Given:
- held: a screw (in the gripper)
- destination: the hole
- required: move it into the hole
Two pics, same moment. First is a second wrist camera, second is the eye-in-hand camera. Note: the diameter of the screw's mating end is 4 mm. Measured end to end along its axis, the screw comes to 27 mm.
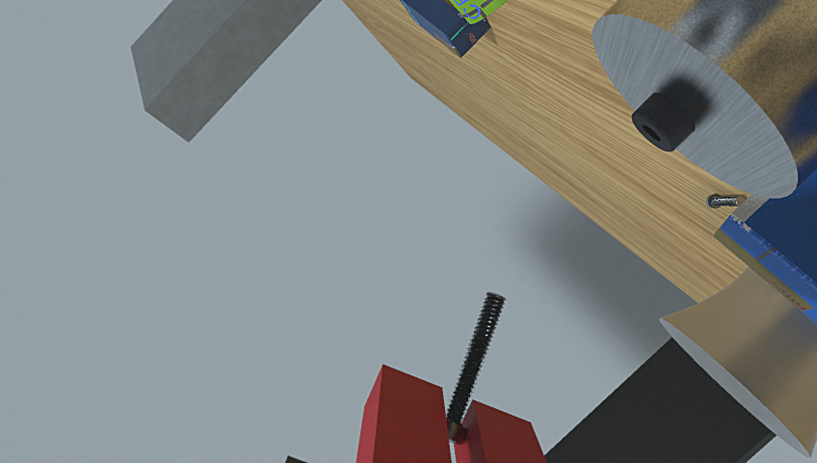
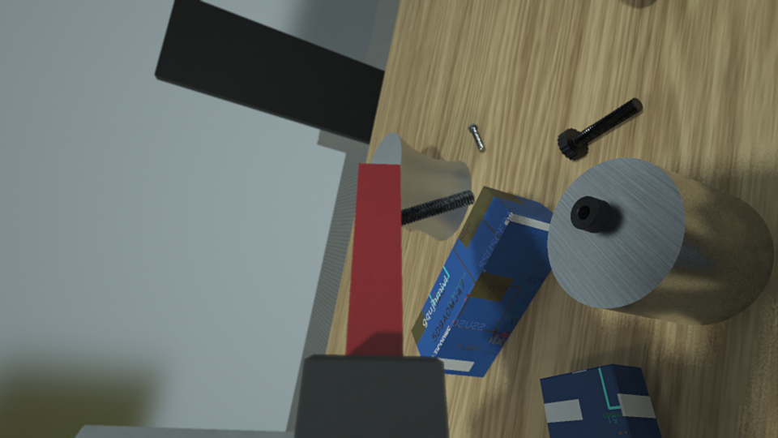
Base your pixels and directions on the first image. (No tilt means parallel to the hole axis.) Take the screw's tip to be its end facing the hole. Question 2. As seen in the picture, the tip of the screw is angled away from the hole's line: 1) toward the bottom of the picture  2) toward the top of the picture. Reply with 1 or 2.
2
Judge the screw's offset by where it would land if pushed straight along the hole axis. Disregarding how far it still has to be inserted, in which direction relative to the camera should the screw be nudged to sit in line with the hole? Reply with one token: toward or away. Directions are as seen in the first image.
away
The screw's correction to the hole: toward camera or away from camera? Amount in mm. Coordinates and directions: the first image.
Away from camera, 7.2 mm.
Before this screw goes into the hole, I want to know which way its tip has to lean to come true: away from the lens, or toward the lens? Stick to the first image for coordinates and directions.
Toward the lens
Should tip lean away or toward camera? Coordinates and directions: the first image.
toward
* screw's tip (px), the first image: (496, 295)
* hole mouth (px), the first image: (650, 133)
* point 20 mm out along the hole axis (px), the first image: (574, 207)
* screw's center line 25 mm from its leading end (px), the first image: (450, 426)
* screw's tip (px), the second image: (471, 196)
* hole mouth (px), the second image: (583, 212)
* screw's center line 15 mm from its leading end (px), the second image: (417, 213)
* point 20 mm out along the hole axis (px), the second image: (531, 196)
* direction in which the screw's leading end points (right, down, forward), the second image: [0.93, -0.28, 0.25]
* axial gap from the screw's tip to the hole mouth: 0.0423 m
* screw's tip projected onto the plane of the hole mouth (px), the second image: (592, 231)
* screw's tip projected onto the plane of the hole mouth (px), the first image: (665, 131)
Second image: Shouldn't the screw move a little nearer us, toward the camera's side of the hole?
No
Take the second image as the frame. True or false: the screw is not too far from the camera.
True
